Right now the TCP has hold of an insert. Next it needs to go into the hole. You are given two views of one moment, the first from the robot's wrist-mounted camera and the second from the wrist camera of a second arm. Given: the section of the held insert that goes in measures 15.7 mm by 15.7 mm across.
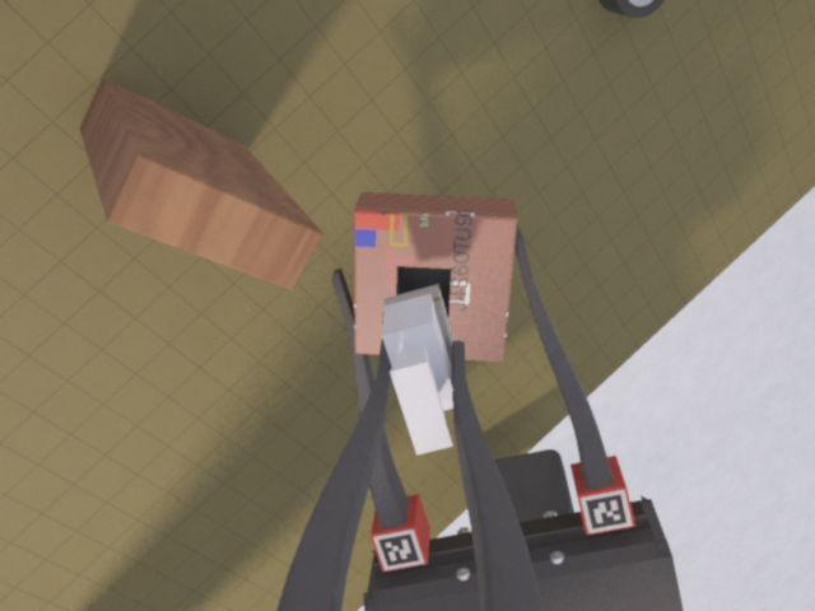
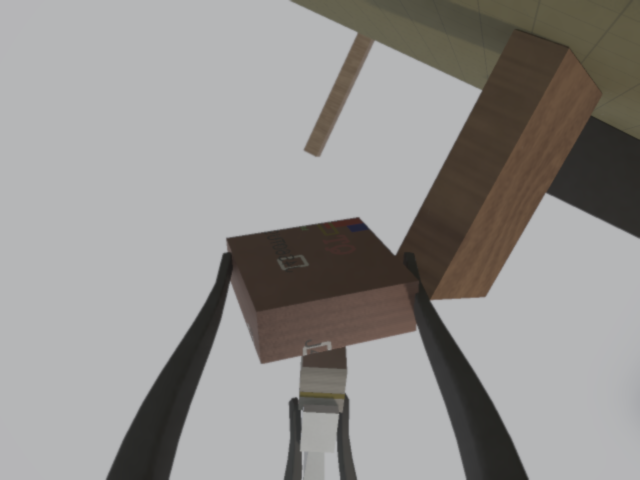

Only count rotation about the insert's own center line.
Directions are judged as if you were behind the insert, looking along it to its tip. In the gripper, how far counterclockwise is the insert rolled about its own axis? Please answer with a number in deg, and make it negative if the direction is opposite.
18
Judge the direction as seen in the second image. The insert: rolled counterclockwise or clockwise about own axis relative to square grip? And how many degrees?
Clockwise, 18°
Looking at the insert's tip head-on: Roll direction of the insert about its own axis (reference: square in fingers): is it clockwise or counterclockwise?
Clockwise
